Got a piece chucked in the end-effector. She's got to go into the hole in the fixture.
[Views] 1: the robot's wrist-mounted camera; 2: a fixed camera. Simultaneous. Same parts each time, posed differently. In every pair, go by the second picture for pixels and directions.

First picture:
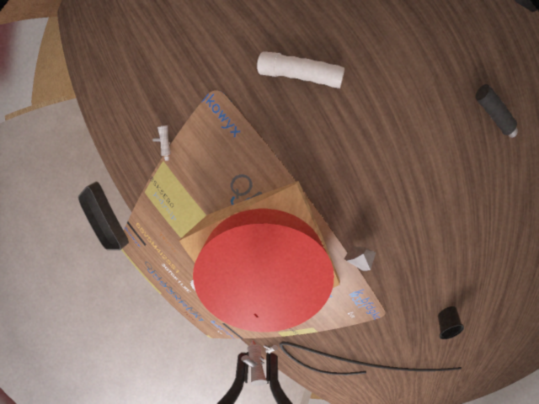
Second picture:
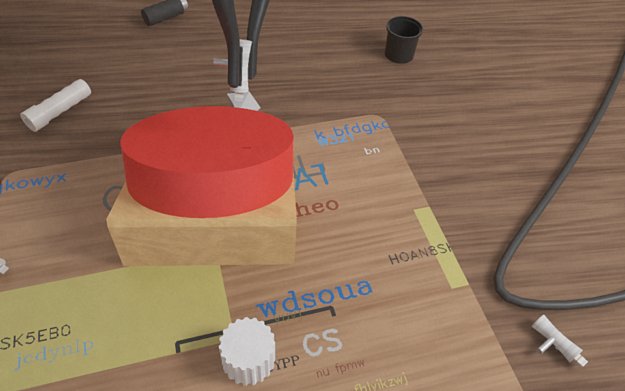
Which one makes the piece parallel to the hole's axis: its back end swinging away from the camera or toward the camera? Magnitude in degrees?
toward, 6 degrees
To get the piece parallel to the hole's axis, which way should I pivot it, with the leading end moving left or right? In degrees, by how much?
right, 5 degrees

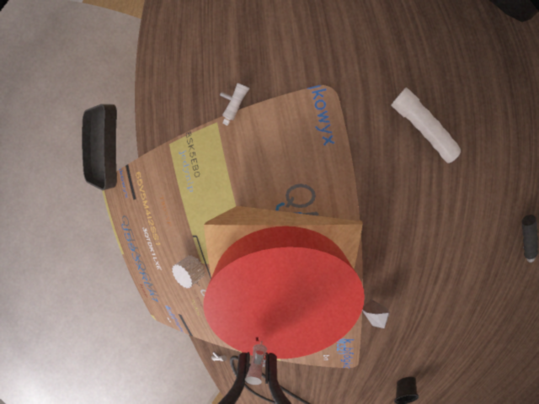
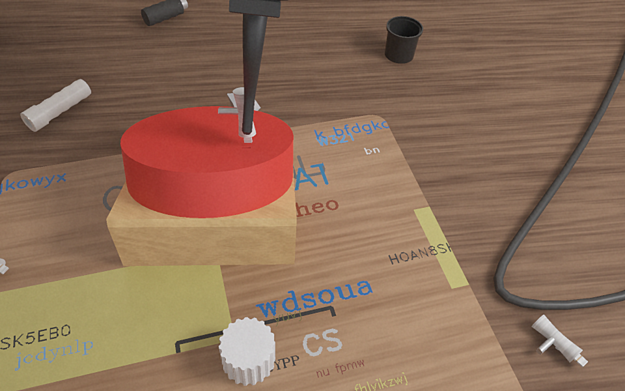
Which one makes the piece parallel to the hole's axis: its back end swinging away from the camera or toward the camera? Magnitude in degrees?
away, 6 degrees
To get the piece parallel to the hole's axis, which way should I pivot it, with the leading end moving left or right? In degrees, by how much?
left, 5 degrees

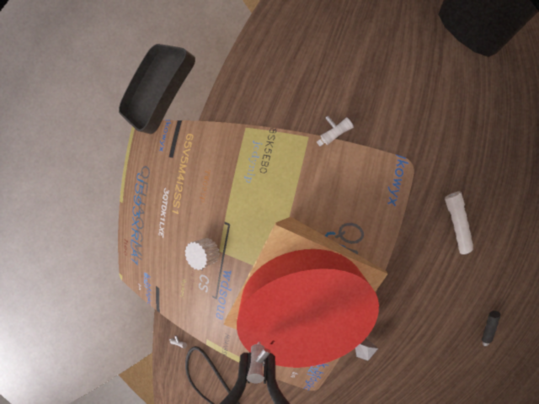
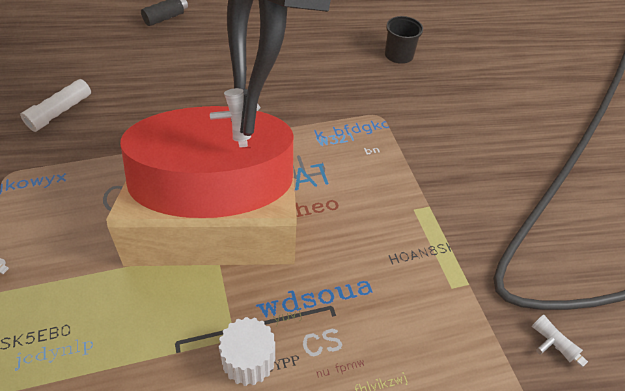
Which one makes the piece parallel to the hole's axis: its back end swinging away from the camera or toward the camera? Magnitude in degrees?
away, 4 degrees
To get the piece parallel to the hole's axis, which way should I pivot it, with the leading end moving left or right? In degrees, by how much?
left, 7 degrees
